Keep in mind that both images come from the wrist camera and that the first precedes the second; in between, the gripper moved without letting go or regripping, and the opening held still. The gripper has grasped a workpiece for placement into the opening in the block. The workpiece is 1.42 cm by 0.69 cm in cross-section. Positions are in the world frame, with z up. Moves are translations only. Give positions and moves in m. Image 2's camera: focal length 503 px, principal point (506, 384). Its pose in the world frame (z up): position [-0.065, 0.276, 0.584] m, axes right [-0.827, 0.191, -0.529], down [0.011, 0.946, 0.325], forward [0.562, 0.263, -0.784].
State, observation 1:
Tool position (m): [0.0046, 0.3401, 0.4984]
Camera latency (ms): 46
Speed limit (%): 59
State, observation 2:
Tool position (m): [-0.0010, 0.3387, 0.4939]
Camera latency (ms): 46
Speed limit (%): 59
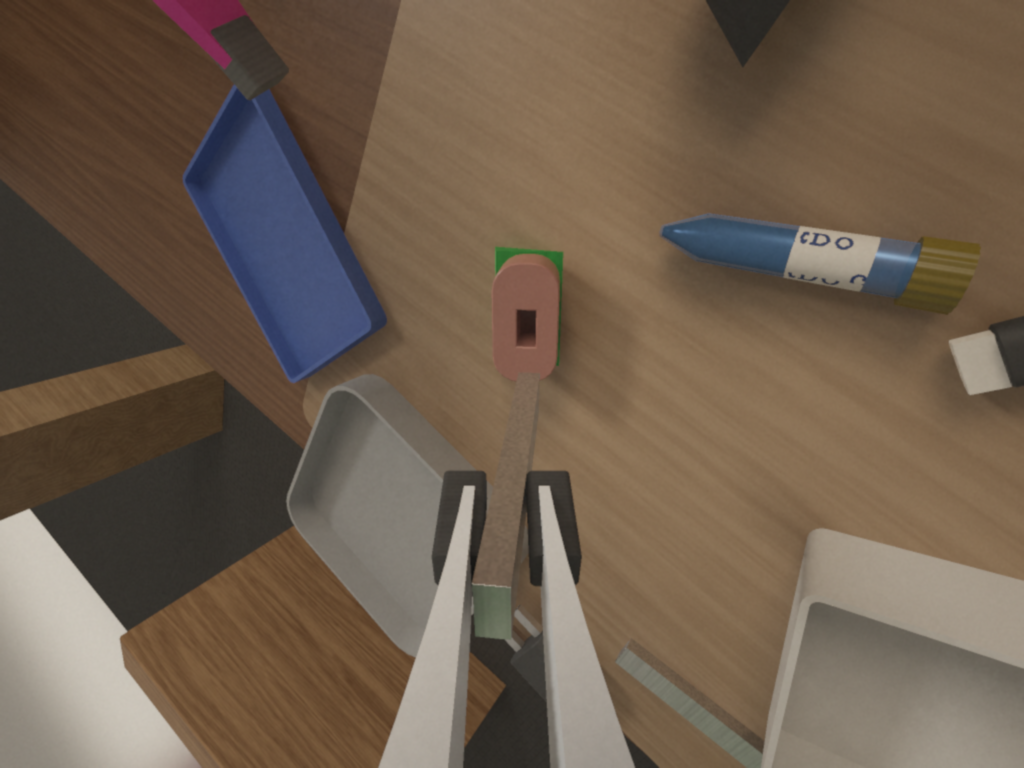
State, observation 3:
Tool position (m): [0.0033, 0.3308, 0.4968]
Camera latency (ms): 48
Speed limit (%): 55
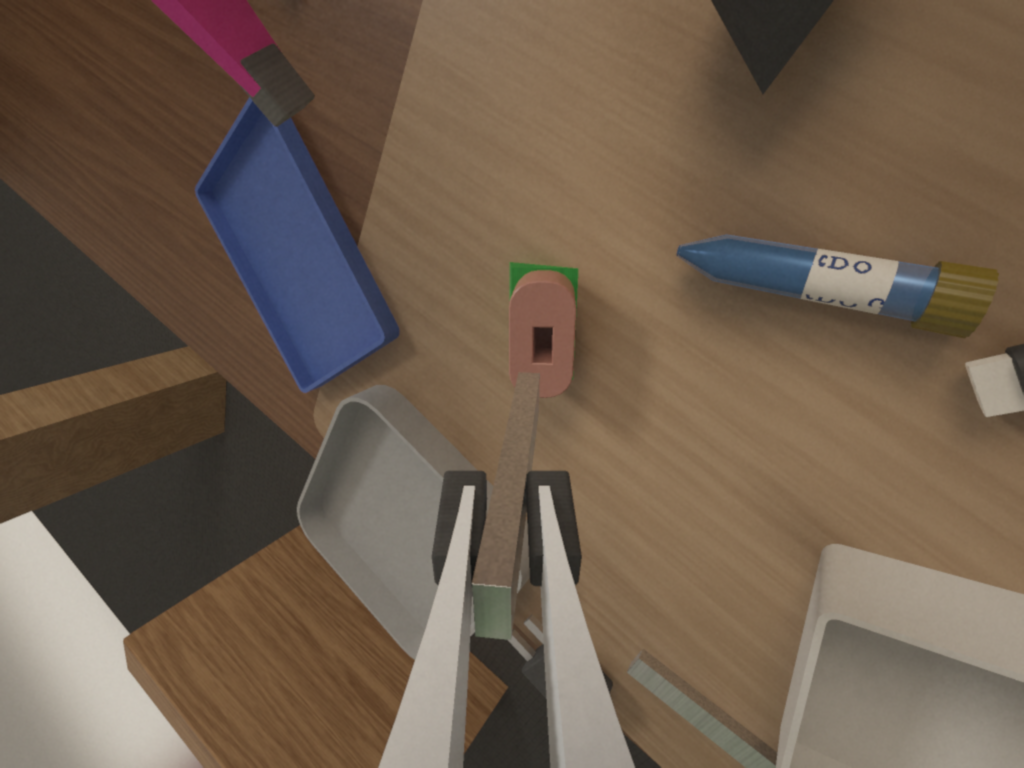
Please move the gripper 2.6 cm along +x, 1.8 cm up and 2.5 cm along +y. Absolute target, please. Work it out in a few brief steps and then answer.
Now at [0.0033, 0.3308, 0.4968]
Move by [0.0260, 0.0250, 0.0180]
x: 0.0033 + 0.0260 = 0.0293
y: 0.3308 + 0.0250 = 0.3558
z: 0.4968 + 0.0180 = 0.5148
Final answer: [0.0293, 0.3558, 0.5148]
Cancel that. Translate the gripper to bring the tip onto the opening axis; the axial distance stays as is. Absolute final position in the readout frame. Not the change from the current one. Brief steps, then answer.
Now at [0.0033, 0.3308, 0.4968]
Move by [-0.0037, -0.0032, -0.0014]
x: 0.0033 - 0.0037 = -0.0004
y: 0.3308 - 0.0032 = 0.3276
z: 0.4968 - 0.0014 = 0.4954
Final answer: [-0.0004, 0.3276, 0.4954]
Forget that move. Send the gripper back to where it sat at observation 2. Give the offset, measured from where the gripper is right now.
[-0.0043, 0.0079, -0.0029]
